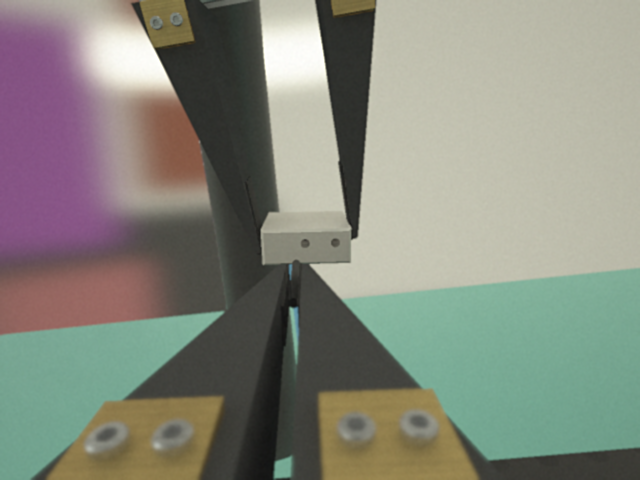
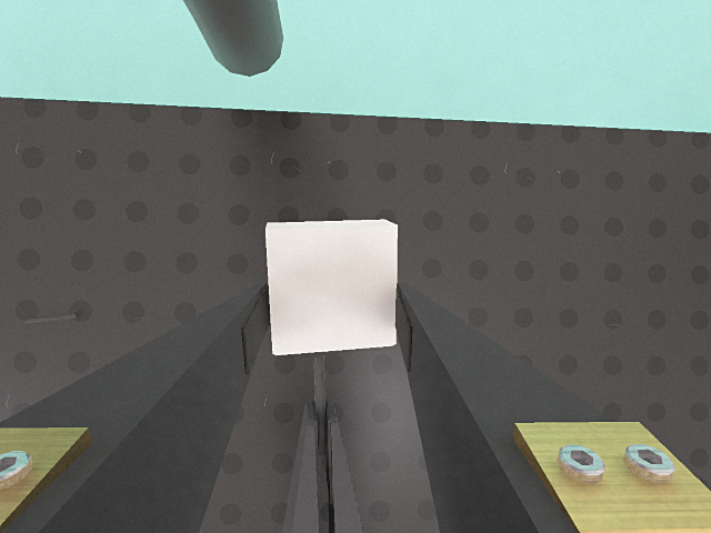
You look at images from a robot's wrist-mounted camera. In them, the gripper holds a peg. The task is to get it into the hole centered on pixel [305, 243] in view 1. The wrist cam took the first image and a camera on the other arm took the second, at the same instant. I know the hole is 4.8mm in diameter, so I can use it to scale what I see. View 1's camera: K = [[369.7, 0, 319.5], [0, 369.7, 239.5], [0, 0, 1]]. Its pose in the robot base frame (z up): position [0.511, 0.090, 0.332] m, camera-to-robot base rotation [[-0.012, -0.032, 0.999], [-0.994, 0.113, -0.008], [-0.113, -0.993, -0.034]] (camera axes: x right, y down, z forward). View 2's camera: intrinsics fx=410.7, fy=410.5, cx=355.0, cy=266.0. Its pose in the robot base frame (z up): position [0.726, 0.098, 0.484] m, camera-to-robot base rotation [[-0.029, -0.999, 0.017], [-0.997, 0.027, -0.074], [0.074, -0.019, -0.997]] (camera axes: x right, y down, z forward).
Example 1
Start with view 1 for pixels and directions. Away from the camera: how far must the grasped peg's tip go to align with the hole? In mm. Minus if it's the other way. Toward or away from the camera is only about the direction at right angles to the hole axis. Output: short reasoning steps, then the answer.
View 1: tip at [296, 263], hole at [305, 243]
View 2: tip at [318, 355], hole at [331, 344]
Let g be the gap along the axis, d the offset away from view 1's camera, and s the offset to the right in view 1
s ≈ -4.0 mm
In view 1 it looks 9.9 mm out along the axis: 0.28 g + 0.96 d + 0.04 s = 9.9
In view 2 it looks 4.4 mm out along the axis: 0.92 g - 0.39 d - 0.07 s = 4.4
Solving: g = 7.9 mm, d = 8.2 mm
Answer: -8.2
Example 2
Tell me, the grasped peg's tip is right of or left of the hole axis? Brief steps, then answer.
Tip at [296, 263], hole at [305, 243]
Gap along the axis ≈ 8.0 mm
Pushed straight in, it lands at [296, 258]
Its miss has a component of 7.9 px left
Scale that way ≈ 1.96 px/mm
Offset = 7.9 / 1.96 = 4.0 mm
Answer: Left
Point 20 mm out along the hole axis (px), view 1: [305, 255]
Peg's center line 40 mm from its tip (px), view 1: [293, 297]
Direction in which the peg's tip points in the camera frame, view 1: [-0.04, -0.27, 0.96]
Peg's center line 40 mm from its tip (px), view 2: [321, 442]
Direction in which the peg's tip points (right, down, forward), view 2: [-0.01, -0.98, -0.22]
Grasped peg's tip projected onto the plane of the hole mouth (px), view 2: [318, 337]
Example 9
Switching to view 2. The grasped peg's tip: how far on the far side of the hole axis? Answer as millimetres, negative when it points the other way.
+7.4
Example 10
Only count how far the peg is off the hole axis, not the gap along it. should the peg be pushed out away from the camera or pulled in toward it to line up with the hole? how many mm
pulled in toward the camera, 7.4 mm
